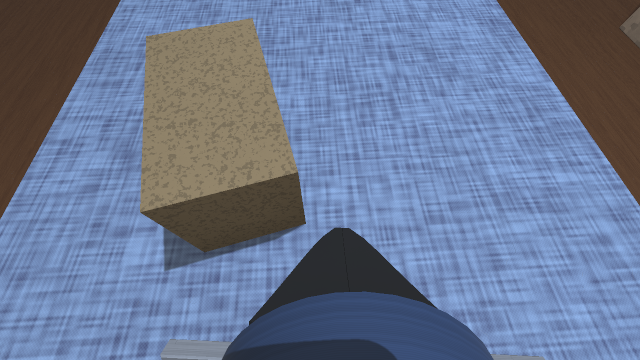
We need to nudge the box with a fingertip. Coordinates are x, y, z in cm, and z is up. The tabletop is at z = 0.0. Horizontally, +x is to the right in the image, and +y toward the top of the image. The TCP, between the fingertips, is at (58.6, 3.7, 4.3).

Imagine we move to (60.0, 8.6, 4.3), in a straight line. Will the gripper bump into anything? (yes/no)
no
